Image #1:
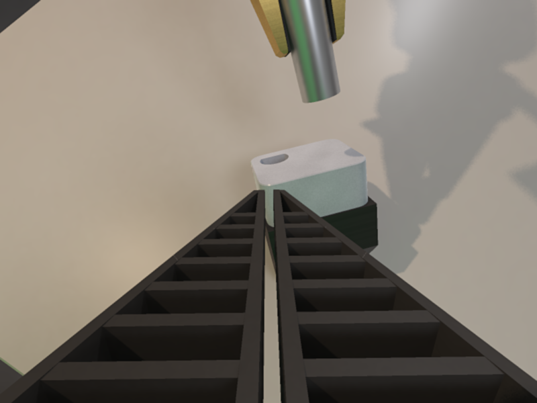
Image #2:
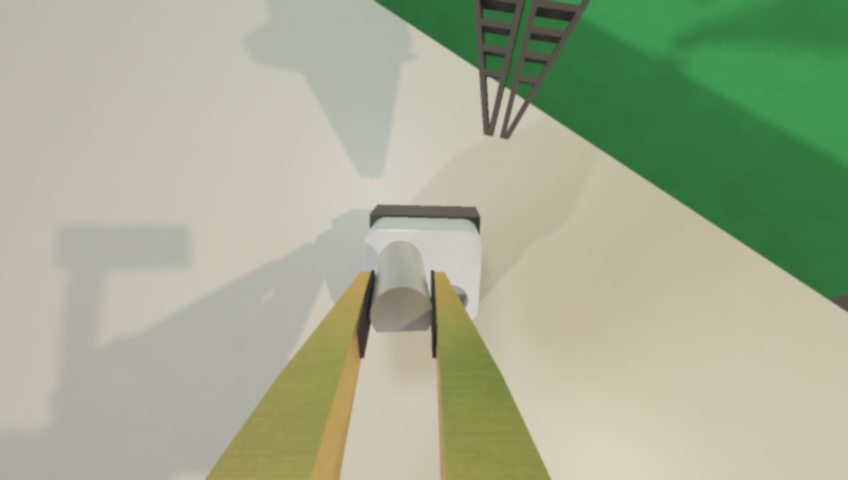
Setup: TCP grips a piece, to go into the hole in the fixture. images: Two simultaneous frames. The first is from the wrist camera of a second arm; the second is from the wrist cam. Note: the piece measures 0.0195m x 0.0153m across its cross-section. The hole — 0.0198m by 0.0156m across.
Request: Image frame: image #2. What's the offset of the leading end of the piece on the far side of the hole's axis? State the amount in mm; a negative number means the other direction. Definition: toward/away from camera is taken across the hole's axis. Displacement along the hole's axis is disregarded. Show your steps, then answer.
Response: Image #2: tip at (400, 262), hole at (450, 300)
Image #1: tip at (321, 96), hole at (274, 158)
Let g be the gap along the axis, d the offset away from image #2's camera, and s the offset to the right in image #2
s ≈ -25.9 mm
In image #2 it looks -18.1 mm out along the axis: 0.45 g + 0.89 d + 0.12 s = -18.1
In image #1 it looks 26.2 mm out along the axis: 0.95 g + 0.32 d - 0.03 s = 26.2
Solving: g = 39.1 mm, d = -36.6 mm
Answer: -36.6
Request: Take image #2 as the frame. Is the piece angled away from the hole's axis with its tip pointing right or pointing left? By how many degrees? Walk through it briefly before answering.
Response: Tip at (400, 262)
30 mm back along its center line: (401, 290)
If it were straight, that would be at (392, 291)
The difference has a component of 8.7 px right
At about 2.78 px/mm, that's 8.7 / 2.78 = 3.1 mm
Its tail end leans asin(3.1 / 30) = 6° that way, so its tip points left
Answer: 6° left
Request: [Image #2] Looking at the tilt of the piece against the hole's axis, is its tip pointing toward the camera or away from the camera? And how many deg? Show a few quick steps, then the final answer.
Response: Tip at (400, 262)
30 mm back along its center line: (401, 290)
If it were straight, that would be at (392, 291)
The difference has a component of 0.8 px toward the camera
At about 2.54 px/mm, that's 0.8 / 2.54 = 0.3 mm
Its tail end leans asin(0.3 / 30) = 1° that way, so its tip points away from the camera
Answer: 1° away
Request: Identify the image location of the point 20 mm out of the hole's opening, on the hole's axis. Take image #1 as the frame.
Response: (268, 129)
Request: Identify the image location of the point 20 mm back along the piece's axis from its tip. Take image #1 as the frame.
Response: (312, 54)
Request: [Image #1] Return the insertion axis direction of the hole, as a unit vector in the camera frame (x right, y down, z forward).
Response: [0.19, 0.87, 0.45]
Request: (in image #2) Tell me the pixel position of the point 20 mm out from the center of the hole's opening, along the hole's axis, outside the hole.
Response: (452, 318)
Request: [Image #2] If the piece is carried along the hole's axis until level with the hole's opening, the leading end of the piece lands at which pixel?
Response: (407, 236)
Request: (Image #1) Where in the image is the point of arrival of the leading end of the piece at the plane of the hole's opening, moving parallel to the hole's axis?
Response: (328, 167)
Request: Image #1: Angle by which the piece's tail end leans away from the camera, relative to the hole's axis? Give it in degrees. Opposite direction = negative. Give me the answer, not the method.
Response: -2
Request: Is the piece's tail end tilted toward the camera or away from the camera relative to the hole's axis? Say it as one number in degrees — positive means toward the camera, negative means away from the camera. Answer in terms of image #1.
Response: 2
